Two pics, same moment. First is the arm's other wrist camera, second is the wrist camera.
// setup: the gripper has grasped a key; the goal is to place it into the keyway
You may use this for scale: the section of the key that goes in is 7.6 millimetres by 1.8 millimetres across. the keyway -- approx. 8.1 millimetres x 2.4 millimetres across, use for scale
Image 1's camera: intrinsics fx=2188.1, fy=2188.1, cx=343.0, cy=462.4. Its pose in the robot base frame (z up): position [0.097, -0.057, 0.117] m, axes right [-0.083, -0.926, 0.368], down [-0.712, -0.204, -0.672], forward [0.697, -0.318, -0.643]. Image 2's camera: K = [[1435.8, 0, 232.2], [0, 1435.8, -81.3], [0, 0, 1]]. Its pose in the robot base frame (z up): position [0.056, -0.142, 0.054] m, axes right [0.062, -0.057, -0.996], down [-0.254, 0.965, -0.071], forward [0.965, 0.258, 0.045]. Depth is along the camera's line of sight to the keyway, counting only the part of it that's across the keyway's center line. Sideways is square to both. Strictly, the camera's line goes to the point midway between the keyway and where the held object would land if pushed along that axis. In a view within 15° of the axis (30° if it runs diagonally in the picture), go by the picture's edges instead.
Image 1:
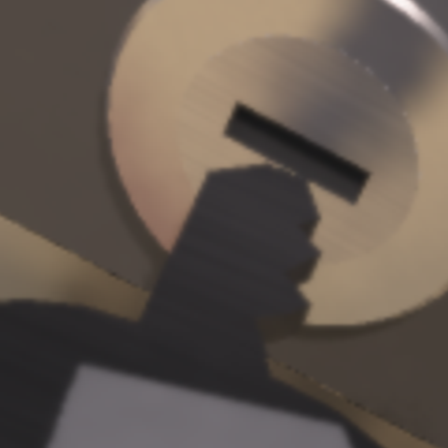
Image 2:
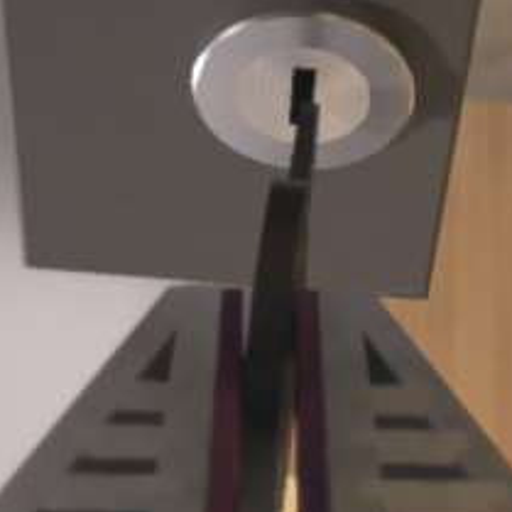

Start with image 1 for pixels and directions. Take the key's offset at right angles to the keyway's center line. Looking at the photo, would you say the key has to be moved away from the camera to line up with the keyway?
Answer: No

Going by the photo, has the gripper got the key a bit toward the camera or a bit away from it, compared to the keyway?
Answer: A bit away from the camera, 0.8 mm.

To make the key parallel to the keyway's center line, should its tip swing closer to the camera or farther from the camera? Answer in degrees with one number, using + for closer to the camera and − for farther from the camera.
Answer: 4.2

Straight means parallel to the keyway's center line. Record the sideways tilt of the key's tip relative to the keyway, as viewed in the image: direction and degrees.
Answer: Left, 5.9°

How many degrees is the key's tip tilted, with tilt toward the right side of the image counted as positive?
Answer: -5.9°
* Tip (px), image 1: [281, 185]
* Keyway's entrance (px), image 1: [296, 153]
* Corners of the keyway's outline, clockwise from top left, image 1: [237, 100], [372, 172], [355, 205], [222, 134]
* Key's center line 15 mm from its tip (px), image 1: [220, 337]
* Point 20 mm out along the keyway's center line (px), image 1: [162, 353]
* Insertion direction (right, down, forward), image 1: [0.29, -0.57, 0.77]
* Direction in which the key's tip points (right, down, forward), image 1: [0.17, -0.58, 0.80]
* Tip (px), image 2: [310, 111]
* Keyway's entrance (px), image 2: [302, 96]
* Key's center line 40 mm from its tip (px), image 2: [262, 449]
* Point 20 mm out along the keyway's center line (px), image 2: [293, 257]
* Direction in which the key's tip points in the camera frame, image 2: [0.13, -0.52, 0.84]
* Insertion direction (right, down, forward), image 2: [0.08, -0.62, 0.78]
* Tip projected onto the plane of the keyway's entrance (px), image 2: [311, 96]
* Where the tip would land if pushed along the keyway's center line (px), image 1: [293, 166]
